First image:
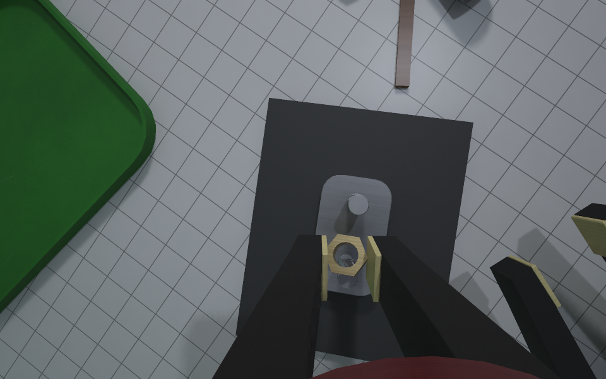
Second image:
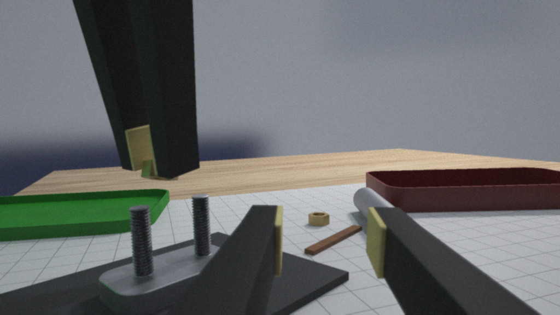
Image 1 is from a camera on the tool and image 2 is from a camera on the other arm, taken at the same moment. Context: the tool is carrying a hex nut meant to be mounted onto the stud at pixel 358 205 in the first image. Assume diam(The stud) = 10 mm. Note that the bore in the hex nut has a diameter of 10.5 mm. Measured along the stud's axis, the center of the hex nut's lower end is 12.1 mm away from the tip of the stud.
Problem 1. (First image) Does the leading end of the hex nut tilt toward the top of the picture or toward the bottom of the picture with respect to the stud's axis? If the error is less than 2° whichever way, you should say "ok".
Down
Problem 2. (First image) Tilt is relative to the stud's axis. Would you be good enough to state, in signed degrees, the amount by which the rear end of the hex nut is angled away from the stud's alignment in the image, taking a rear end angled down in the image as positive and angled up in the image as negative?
-16°
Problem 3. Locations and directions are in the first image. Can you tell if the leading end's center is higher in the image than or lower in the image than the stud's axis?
Lower
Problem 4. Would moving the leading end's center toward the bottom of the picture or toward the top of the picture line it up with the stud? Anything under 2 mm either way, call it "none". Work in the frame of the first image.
Up
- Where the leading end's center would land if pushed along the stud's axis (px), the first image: (346, 251)
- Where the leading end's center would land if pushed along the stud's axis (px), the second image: (161, 201)
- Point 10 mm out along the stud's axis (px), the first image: (359, 206)
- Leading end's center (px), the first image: (347, 256)
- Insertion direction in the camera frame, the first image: [0.10, -0.01, 0.99]
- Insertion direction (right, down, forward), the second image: [0.03, 0.99, 0.10]
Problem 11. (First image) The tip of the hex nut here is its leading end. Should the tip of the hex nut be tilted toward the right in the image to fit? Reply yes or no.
no
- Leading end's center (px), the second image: (159, 178)
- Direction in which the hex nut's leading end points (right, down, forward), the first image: [0.19, 0.26, 0.95]
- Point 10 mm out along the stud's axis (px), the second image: (199, 177)
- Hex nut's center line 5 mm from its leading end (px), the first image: (346, 255)
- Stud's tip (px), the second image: (200, 195)
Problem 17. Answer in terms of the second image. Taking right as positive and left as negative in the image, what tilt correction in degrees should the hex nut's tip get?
9°
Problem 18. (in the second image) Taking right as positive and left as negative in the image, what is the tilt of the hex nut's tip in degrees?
-9°
